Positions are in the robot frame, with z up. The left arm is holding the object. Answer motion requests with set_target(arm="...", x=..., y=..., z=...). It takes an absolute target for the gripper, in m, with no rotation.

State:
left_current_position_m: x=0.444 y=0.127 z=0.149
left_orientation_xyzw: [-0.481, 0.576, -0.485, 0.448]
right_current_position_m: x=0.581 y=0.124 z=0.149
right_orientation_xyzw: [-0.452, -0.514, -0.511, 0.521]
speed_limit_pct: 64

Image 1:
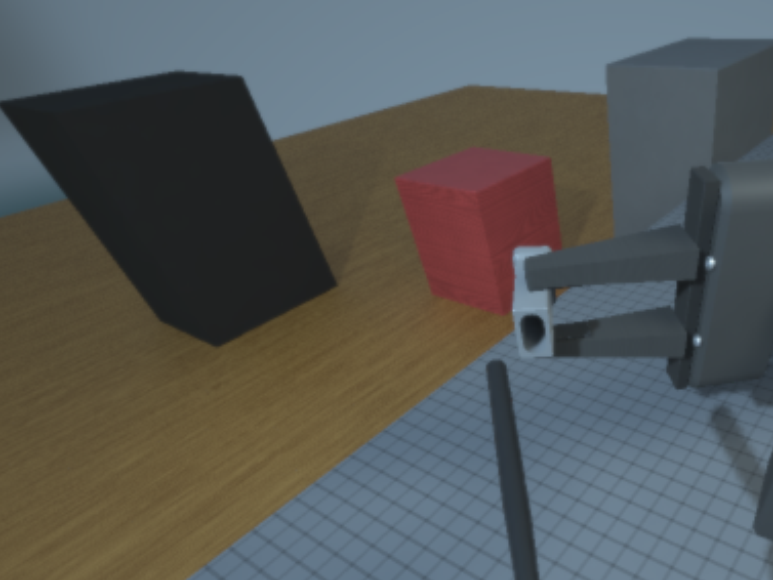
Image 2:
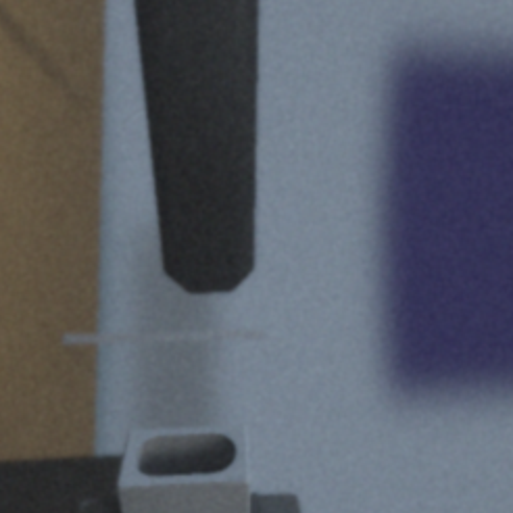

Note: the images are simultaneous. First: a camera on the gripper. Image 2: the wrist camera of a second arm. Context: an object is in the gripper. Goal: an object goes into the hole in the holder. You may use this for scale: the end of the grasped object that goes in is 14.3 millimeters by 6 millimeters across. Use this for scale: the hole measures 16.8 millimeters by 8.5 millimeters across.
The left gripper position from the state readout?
x=0.444 y=0.127 z=0.149
